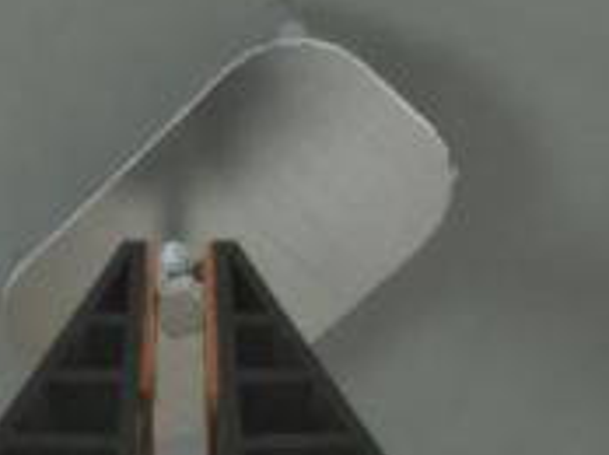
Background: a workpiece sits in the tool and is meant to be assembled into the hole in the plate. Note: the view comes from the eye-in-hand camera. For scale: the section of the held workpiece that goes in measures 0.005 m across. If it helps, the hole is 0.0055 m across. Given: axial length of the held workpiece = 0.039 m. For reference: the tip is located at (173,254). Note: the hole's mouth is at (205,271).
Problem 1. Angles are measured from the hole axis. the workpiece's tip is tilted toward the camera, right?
no
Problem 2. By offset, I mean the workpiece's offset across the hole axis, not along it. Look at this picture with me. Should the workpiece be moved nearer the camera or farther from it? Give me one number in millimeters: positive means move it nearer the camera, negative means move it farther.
-4 mm
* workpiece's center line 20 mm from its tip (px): (177,281)
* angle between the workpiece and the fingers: 22 degrees
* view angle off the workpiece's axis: 14 degrees
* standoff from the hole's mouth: 1 mm
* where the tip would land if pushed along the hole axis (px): (173,252)
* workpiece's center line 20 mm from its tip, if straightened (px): (173,310)
